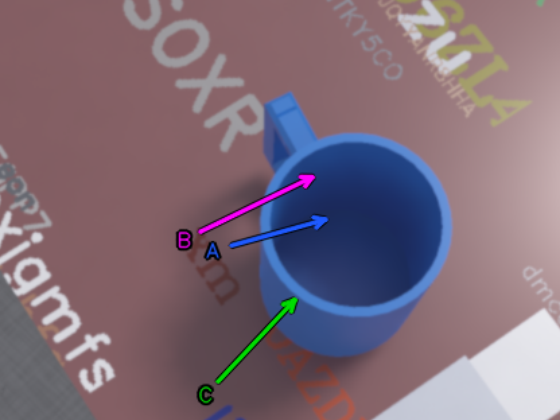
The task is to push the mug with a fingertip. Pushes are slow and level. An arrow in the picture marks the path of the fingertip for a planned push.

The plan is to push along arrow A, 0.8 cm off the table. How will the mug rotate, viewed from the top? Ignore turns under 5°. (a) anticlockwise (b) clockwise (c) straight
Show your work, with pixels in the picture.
The push goes from (231, 245) to (325, 219).
In the picture, it goes mostly right.
The center of mass is at (338, 244). Projected to the push's height, it's at (332, 262).
The push's line passes above the center of mass.
Pushing right, above the center of mass, turns it clockwise.
Answer: b
